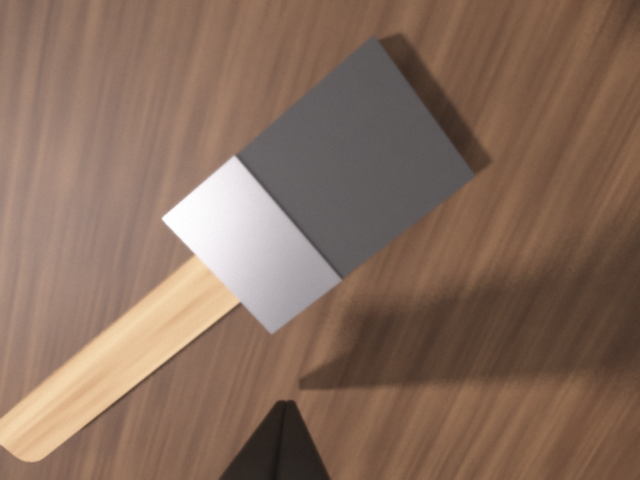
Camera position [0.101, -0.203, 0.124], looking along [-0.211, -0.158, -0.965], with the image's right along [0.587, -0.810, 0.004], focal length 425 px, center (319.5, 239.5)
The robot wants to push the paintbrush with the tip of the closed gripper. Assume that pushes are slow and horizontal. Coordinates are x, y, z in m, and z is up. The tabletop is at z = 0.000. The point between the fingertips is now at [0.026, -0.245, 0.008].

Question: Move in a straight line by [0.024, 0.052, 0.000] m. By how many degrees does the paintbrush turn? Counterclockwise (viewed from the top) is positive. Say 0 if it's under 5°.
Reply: -18
